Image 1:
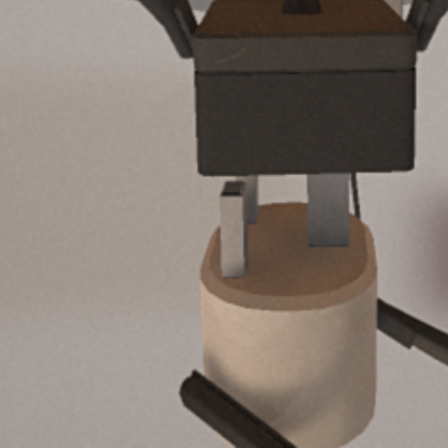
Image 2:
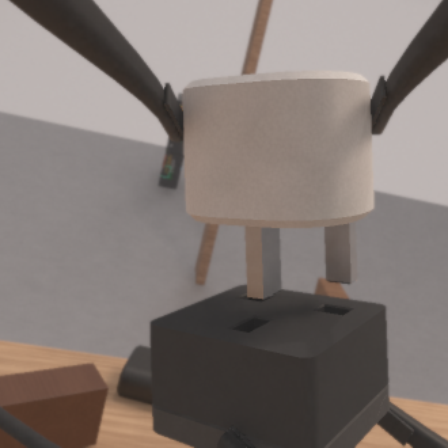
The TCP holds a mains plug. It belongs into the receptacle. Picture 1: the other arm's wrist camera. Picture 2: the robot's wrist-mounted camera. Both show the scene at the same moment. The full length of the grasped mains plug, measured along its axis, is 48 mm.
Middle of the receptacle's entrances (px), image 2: (270, 313)
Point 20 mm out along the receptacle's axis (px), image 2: (267, 225)
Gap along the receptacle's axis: 6 mm

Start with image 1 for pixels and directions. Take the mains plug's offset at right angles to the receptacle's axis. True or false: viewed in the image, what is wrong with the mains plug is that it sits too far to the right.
False

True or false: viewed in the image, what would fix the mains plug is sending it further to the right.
True

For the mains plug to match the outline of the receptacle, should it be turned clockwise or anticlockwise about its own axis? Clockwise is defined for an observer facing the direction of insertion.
Clockwise
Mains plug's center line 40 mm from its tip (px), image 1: (291, 352)
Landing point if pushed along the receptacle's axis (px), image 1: (288, 136)
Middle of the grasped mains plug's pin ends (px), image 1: (289, 164)
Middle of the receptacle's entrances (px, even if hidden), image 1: (302, 134)
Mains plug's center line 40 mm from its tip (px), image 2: (275, 112)
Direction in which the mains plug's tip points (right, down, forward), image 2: [0.03, 1.00, -0.02]
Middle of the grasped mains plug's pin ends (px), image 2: (281, 286)

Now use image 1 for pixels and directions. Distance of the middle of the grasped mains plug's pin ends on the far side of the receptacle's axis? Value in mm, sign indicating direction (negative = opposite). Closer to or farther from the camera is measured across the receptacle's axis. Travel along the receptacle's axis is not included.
-1
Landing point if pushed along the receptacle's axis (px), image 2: (282, 311)
